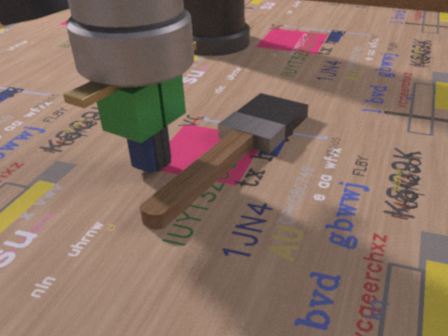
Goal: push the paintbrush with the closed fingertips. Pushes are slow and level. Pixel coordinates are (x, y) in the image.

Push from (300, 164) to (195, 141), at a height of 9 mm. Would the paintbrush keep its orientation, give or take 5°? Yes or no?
No
